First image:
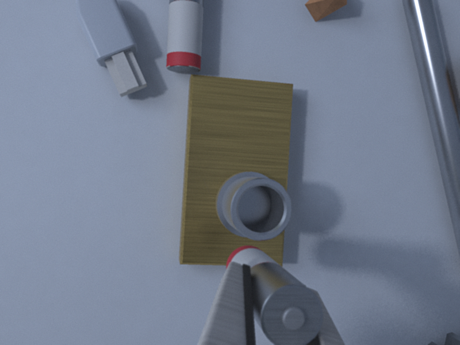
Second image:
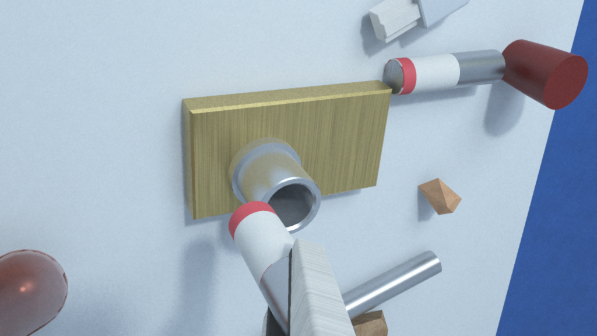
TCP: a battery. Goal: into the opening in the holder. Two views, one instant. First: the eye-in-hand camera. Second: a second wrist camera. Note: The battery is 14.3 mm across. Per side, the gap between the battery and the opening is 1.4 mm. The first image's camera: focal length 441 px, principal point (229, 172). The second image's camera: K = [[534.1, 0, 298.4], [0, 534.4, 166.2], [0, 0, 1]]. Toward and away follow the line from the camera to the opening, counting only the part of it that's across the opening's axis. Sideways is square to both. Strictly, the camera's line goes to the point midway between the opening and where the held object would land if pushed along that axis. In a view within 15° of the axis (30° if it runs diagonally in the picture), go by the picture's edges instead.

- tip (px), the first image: (247, 266)
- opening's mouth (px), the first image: (261, 209)
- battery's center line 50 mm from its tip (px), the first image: (292, 317)
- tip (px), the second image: (251, 221)
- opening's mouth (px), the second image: (290, 207)
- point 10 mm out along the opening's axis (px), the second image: (303, 224)
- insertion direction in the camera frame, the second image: [-0.41, -0.47, 0.78]
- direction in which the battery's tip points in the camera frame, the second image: [-0.40, -0.47, 0.78]
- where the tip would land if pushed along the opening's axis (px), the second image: (238, 199)
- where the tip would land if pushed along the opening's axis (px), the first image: (240, 259)
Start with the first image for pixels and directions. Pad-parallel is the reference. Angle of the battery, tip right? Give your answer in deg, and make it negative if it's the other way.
0.2
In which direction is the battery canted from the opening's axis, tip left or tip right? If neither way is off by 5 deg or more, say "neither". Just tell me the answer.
neither
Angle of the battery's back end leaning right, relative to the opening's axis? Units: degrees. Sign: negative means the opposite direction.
-0.2
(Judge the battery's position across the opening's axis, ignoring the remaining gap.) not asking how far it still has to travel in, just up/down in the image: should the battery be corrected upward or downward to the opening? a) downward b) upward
b
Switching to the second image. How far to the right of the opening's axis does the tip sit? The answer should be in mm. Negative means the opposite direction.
-12.4
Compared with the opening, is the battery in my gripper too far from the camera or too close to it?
It's too close to the camera.
